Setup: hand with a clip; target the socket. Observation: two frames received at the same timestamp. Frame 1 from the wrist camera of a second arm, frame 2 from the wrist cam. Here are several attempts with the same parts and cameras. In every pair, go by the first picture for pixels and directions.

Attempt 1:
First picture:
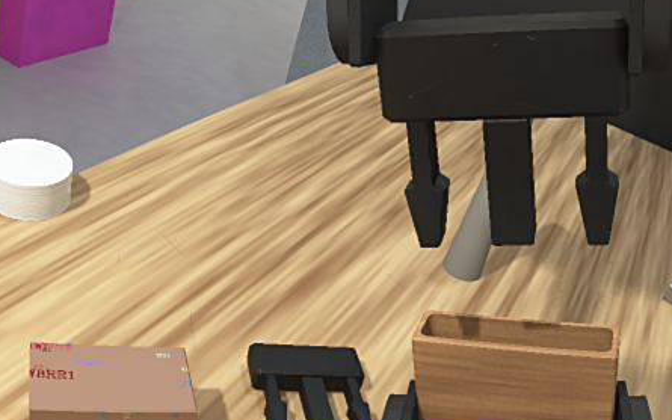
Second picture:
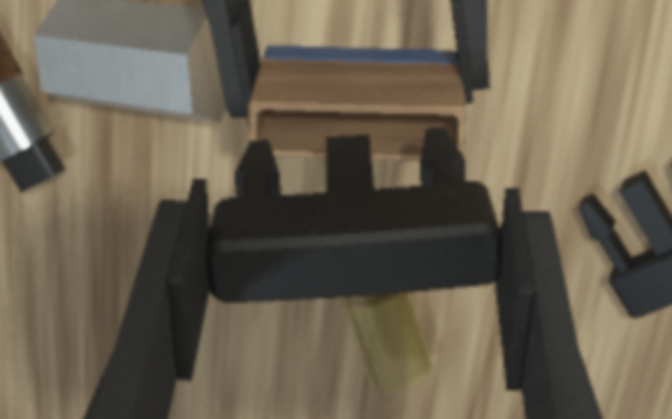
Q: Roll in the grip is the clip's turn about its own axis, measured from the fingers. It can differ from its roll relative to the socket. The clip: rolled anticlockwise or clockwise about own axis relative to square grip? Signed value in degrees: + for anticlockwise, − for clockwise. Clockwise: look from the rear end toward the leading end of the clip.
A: 5
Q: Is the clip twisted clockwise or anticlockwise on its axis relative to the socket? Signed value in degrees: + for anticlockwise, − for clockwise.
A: 5
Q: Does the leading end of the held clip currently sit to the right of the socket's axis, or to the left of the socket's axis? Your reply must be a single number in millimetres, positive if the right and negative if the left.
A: 0
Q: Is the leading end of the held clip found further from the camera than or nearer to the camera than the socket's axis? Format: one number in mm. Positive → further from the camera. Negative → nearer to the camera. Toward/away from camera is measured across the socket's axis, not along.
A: -7
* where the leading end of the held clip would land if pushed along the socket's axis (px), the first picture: (515, 353)
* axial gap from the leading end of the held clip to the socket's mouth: 24 mm

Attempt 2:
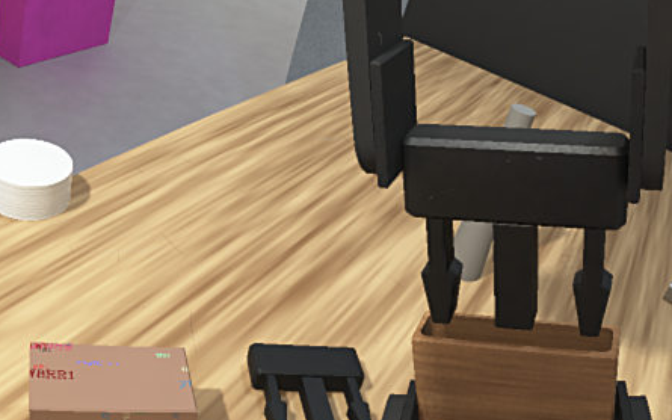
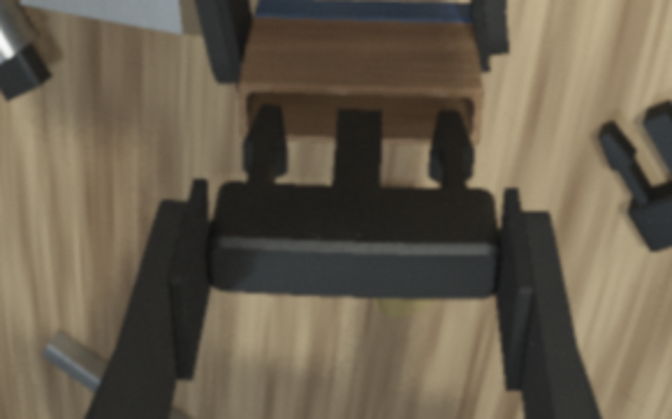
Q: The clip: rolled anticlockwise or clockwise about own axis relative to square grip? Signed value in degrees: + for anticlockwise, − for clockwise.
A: 0
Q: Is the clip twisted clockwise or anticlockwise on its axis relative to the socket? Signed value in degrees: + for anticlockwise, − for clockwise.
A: 0
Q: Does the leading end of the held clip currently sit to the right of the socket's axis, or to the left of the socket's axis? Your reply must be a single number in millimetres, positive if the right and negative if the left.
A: 0
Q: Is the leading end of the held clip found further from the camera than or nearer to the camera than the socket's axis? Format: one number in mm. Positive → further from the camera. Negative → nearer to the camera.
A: 0
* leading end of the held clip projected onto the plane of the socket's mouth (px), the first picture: (516, 332)
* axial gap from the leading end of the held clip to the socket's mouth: 3 mm

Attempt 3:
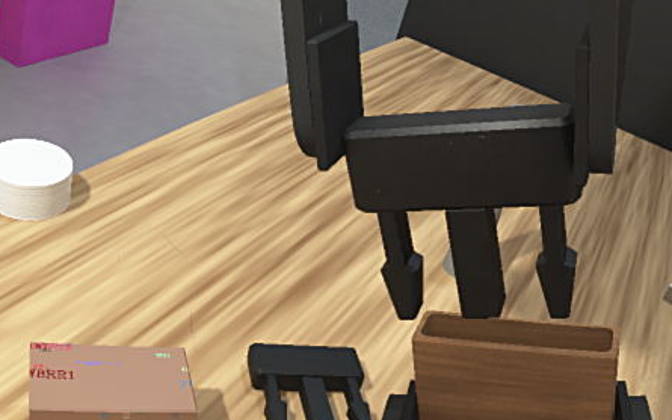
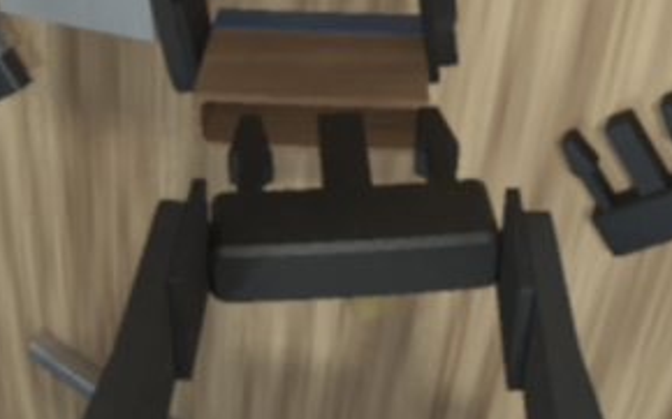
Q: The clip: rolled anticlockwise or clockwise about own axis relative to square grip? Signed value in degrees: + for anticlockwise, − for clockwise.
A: 2
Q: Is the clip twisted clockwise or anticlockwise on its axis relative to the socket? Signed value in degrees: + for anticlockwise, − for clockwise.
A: 2
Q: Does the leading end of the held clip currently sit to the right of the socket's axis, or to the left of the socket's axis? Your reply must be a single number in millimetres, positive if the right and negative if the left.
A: -6
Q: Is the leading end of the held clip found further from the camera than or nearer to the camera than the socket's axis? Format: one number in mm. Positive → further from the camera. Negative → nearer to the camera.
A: -3
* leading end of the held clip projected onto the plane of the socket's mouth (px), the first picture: (485, 342)
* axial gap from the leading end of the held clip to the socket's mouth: 7 mm

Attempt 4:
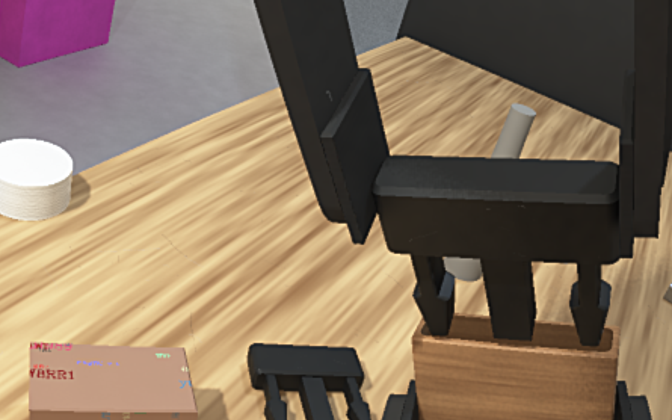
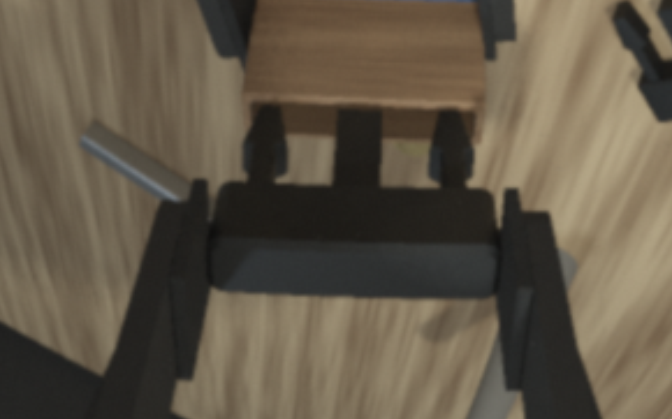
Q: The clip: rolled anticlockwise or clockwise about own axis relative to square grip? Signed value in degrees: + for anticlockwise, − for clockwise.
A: 0
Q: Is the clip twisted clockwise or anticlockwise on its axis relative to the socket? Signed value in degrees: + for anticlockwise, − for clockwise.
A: 0
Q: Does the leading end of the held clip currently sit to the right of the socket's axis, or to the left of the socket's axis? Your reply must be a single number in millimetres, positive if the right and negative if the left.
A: 0
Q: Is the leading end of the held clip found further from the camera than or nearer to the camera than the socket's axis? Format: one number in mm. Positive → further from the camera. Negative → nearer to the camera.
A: -3
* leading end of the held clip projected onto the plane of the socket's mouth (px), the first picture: (515, 341)
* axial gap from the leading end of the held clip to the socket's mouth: 3 mm

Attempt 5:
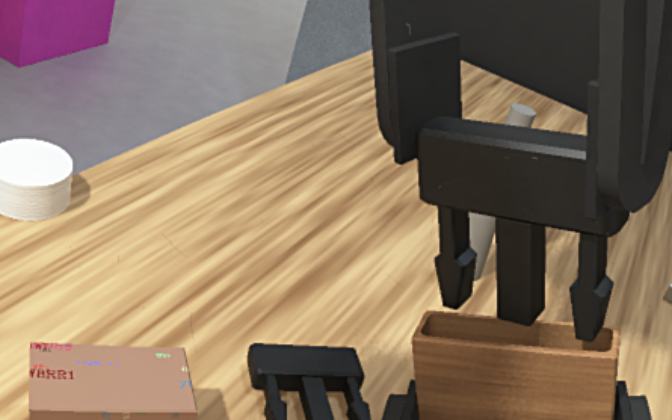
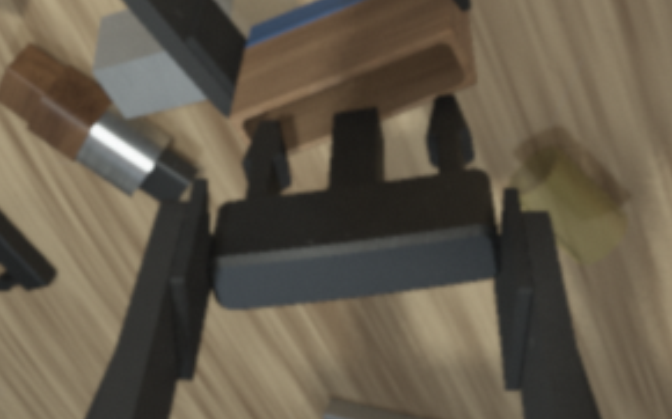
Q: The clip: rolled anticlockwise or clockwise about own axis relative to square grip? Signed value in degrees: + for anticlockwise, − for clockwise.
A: 12
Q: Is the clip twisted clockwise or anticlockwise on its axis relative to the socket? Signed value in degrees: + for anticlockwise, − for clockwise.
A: -15
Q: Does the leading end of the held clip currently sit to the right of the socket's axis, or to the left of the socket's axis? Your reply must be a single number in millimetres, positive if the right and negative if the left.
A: 1
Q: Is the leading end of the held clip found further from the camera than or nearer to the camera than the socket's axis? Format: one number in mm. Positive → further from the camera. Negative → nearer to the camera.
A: 3
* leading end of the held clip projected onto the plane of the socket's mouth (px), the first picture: (521, 323)
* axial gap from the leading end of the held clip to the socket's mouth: 2 mm
